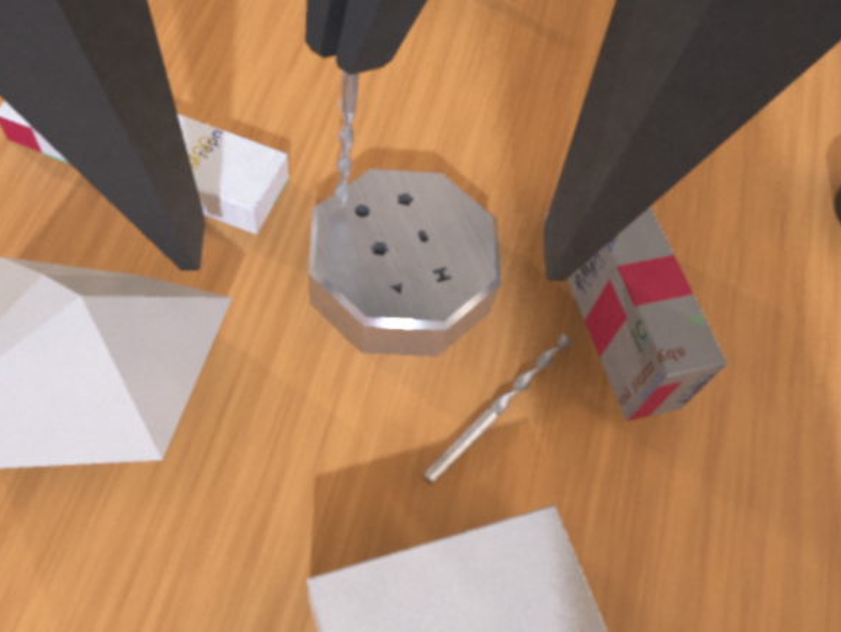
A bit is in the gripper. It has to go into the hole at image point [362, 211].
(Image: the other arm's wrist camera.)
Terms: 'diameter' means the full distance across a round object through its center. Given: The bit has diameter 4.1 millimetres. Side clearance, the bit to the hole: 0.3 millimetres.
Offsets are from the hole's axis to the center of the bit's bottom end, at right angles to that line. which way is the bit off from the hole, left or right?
left

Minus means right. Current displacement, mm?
6 mm

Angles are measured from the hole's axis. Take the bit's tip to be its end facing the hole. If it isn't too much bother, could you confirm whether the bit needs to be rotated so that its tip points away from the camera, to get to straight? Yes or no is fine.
Yes
